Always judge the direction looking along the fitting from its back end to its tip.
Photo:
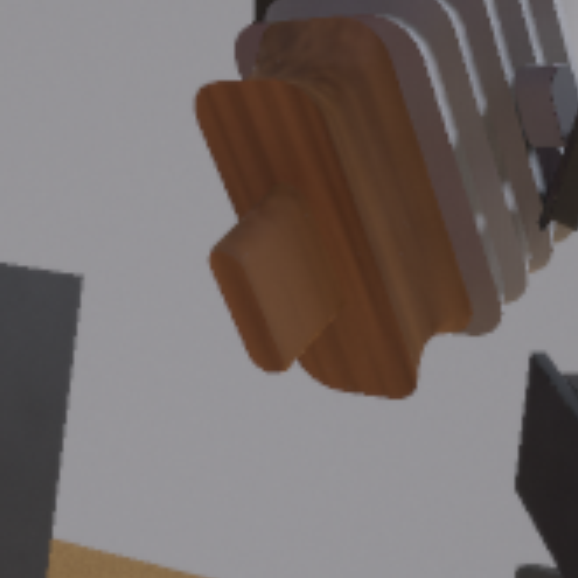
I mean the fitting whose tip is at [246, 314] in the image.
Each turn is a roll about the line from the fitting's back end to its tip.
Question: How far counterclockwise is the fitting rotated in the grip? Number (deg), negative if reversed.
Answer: -31
